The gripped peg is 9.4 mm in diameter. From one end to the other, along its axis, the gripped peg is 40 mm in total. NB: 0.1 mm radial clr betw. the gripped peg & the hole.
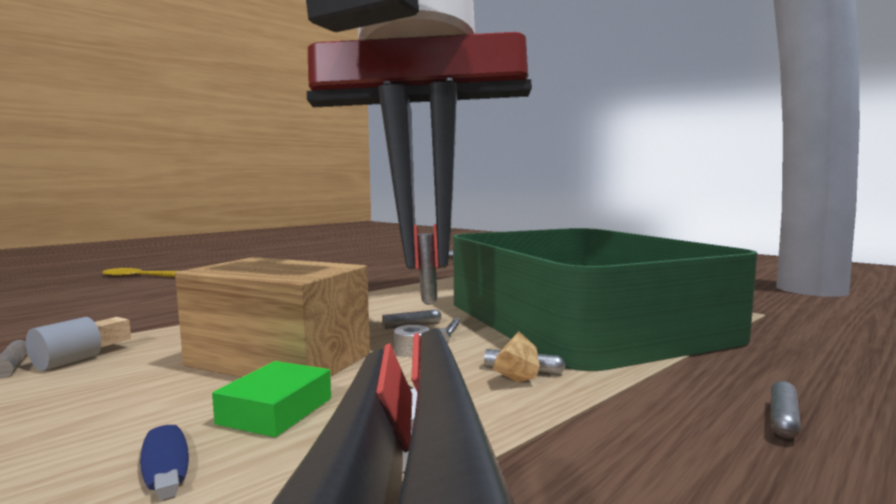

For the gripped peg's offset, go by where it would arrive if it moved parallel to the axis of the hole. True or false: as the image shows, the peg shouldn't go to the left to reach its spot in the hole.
False
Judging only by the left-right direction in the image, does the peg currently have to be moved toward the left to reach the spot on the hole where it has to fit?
Yes
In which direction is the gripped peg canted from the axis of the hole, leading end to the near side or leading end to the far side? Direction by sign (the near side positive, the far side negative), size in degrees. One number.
1
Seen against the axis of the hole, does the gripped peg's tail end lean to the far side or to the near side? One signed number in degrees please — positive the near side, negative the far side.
-1
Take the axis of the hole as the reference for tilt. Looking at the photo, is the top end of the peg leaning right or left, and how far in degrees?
Left, 2°
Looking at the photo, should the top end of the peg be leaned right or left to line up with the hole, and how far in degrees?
Right, 2°
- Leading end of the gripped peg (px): (429, 304)
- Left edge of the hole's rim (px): (403, 329)
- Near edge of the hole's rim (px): (411, 332)
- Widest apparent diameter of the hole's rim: 17 px
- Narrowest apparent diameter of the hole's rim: 5 px
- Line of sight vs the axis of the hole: 73 degrees
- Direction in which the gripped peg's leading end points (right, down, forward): [0.05, 0.99, 0.13]
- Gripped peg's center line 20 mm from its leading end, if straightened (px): (429, 269)
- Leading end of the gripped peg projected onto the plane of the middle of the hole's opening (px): (429, 328)
